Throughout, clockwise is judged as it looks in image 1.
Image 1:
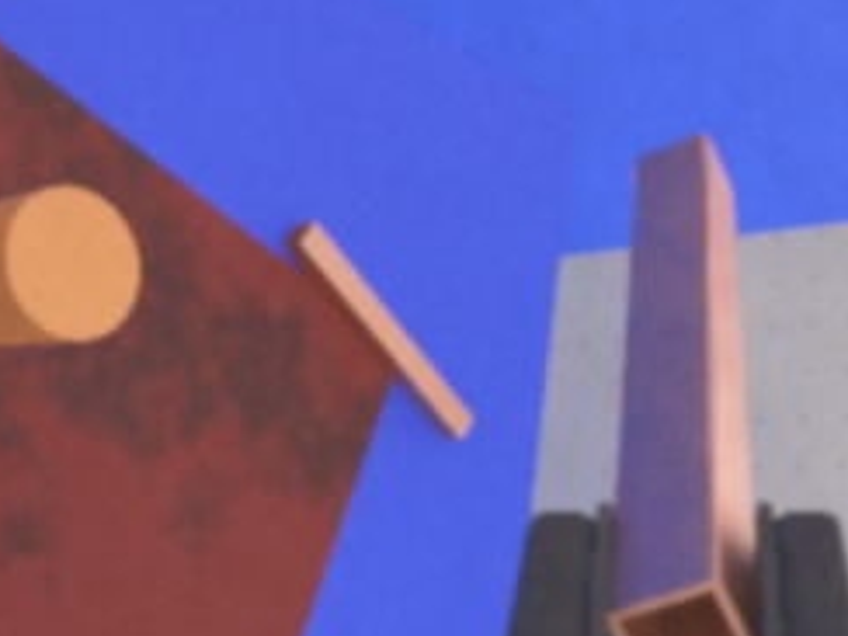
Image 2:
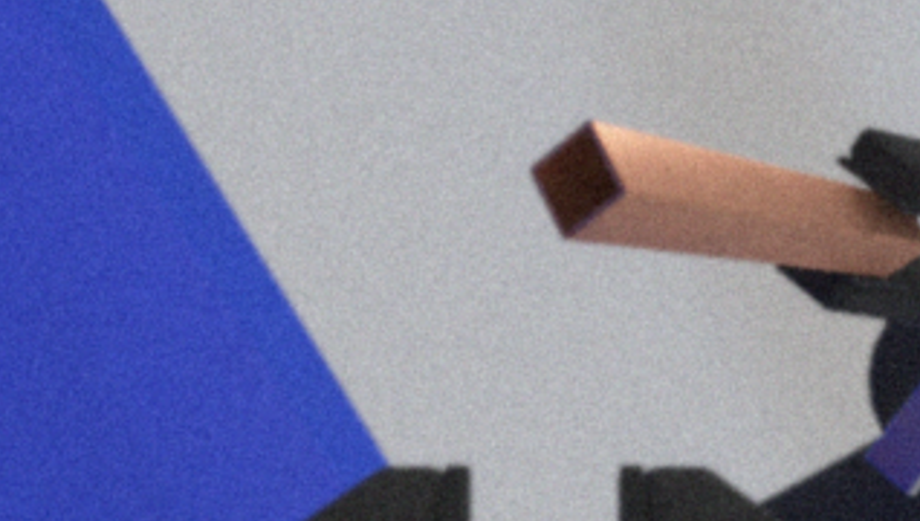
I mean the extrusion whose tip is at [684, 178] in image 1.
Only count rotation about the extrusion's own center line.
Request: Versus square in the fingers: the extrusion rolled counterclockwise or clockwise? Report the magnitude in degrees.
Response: Counterclockwise, 22 deg
